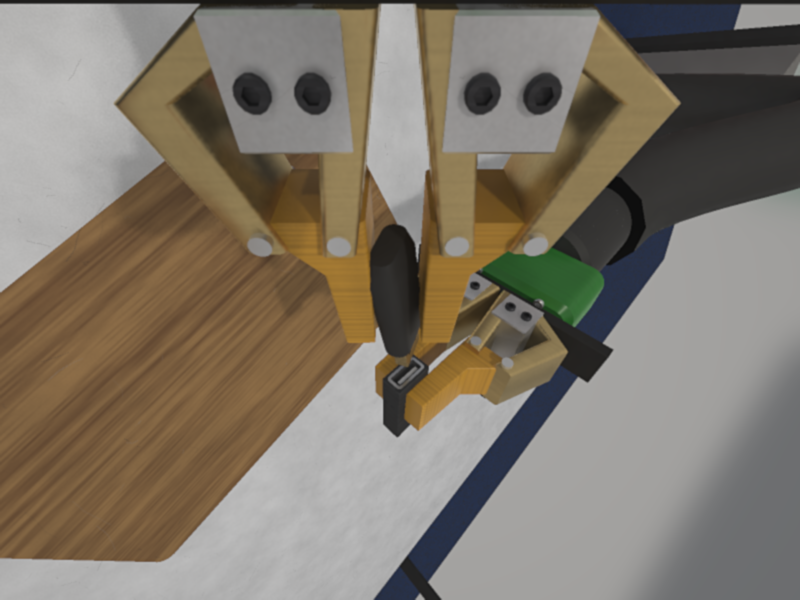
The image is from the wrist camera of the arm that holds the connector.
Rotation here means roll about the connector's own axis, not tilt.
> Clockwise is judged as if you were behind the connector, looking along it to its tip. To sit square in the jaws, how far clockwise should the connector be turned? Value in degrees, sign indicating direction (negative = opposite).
-21
